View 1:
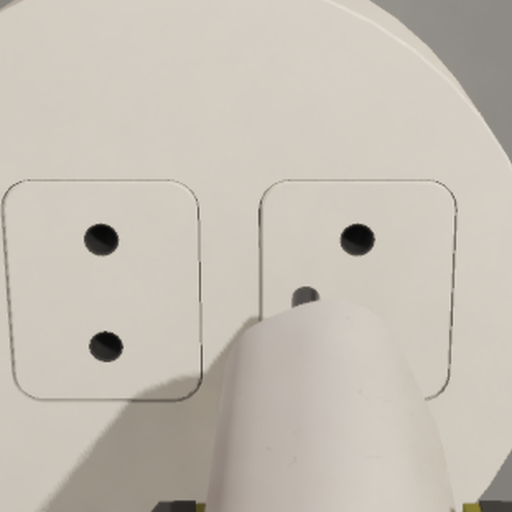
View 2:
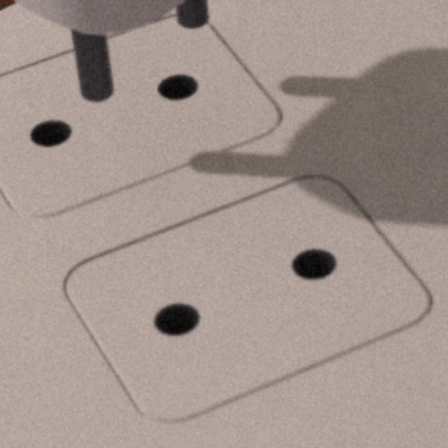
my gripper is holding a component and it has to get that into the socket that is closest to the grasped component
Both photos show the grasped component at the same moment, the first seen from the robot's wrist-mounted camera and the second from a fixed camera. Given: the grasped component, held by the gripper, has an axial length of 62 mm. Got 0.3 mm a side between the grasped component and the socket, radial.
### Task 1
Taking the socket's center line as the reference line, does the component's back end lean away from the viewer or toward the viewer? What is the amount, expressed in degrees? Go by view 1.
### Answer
1.0° away
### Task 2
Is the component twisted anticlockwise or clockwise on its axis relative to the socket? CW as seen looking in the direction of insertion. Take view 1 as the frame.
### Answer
anticlockwise
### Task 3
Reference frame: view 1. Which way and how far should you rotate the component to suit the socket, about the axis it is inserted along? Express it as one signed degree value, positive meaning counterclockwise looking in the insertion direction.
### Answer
-24.3°
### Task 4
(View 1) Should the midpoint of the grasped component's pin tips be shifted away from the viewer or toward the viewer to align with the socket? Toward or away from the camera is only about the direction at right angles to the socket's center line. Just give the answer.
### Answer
toward
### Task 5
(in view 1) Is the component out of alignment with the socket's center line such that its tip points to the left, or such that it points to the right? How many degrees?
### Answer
1.5° right
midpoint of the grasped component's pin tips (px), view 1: (330, 349)
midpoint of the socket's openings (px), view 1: (356, 294)
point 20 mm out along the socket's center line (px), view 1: (366, 356)
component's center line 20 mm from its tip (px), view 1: (334, 426)
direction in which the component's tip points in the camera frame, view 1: [0.02, -0.26, 0.97]
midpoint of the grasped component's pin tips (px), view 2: (146, 57)
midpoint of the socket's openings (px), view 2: (115, 110)
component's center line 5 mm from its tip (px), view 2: (142, 26)
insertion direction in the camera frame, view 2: [0.04, 0.69, 0.73]
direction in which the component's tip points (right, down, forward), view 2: [0.01, 0.68, 0.73]
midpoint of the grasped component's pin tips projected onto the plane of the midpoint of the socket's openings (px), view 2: (156, 118)
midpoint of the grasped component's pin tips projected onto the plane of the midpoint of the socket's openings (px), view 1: (327, 317)
